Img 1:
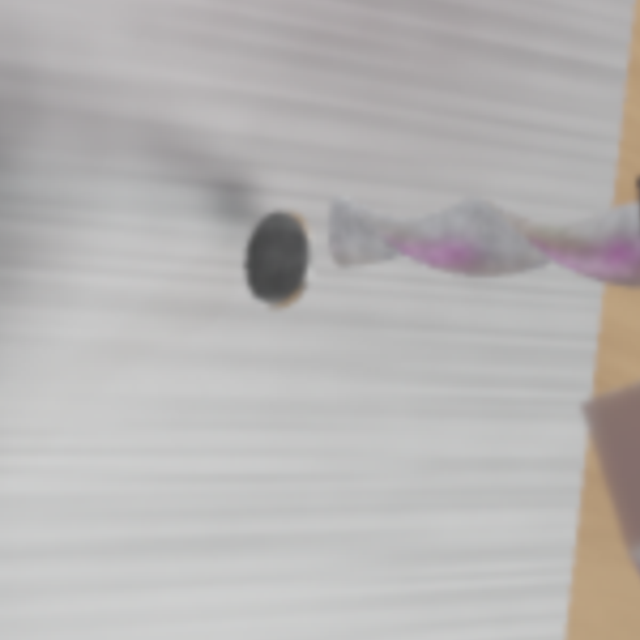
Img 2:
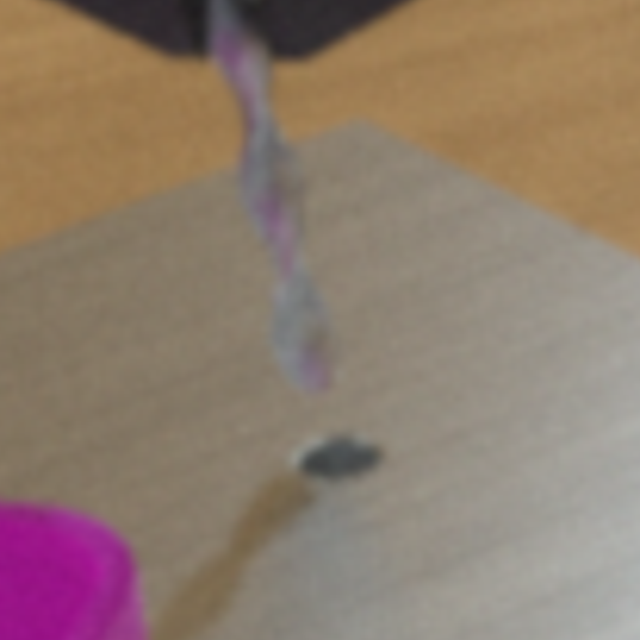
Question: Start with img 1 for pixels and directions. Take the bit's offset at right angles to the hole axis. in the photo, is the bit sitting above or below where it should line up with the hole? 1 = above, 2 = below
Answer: 1
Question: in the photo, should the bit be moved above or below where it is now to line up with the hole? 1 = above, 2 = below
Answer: 2
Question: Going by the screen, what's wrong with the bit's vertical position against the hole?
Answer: It's high
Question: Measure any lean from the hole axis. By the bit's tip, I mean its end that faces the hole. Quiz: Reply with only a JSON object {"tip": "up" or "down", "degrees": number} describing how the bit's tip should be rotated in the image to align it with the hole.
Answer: {"tip": "up", "degrees": 6.8}
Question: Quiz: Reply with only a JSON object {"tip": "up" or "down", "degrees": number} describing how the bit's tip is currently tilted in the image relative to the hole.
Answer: {"tip": "down", "degrees": 6.8}
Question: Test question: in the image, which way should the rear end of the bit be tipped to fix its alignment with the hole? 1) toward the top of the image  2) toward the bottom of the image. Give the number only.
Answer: 2
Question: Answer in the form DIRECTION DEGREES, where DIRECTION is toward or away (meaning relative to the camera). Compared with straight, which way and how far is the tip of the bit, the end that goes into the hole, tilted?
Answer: away 3.0
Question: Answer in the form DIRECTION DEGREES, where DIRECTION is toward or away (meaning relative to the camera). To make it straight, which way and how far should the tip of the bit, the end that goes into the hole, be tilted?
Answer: toward 3.0
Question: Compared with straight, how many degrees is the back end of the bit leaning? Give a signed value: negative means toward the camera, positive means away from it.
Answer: -3.0°
